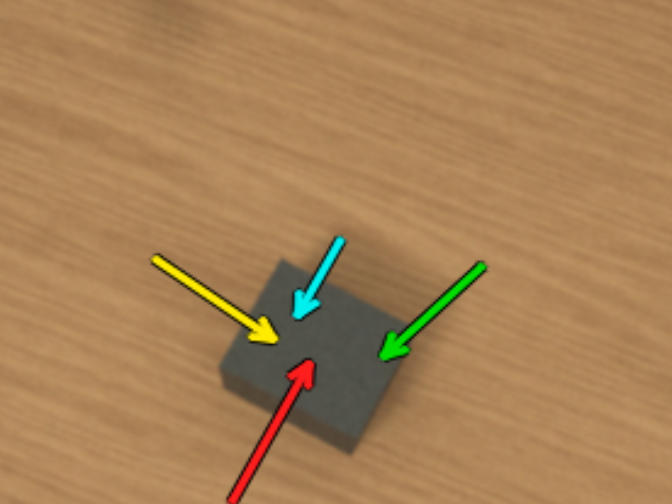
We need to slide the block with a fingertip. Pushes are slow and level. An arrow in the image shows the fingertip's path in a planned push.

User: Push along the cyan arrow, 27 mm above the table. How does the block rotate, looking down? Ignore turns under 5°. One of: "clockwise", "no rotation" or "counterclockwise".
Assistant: counterclockwise

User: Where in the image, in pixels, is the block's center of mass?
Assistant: [316, 359]

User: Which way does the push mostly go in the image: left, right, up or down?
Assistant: down
